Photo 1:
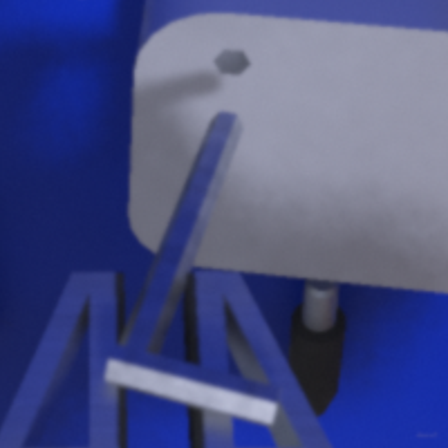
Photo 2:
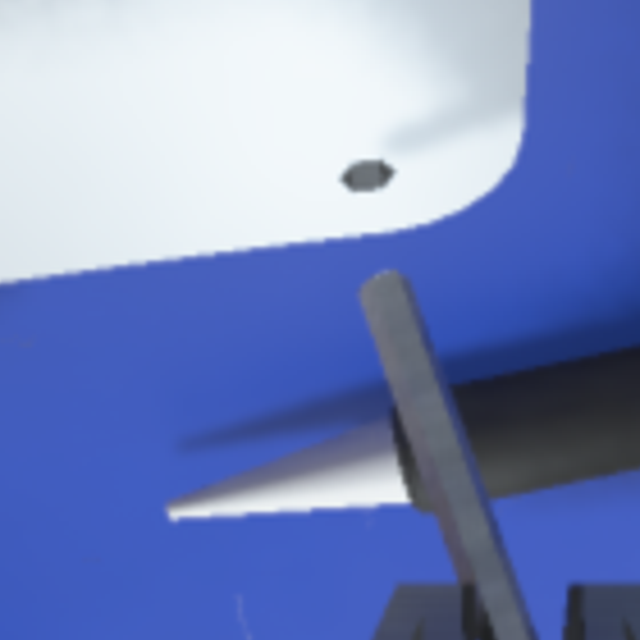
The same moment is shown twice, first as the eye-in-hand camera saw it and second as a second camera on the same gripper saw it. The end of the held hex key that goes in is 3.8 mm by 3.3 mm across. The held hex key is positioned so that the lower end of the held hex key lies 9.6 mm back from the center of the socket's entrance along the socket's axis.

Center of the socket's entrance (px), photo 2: (367, 176)
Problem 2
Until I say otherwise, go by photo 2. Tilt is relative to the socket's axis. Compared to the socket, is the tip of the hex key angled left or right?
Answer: Left.
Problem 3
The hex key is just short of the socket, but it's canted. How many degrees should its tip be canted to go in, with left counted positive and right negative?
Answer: -9.7°
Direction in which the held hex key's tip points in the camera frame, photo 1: [0.32, -0.67, 0.67]
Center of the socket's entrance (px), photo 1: (231, 62)
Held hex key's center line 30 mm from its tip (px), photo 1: (154, 308)
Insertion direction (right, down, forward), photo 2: [-0.13, -0.90, 0.40]
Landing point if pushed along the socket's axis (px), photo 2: (365, 175)
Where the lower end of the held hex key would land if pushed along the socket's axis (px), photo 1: (232, 63)
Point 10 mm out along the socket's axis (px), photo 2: (384, 287)
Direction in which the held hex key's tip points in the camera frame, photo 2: [-0.31, -0.92, 0.26]
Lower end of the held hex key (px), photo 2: (382, 282)
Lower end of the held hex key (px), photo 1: (227, 123)
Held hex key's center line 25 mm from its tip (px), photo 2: (497, 609)
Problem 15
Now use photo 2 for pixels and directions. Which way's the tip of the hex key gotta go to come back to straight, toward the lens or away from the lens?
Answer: Away
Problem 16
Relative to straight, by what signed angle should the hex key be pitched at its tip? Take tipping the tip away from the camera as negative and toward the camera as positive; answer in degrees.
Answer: -9.0°
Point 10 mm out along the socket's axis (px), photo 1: (226, 124)
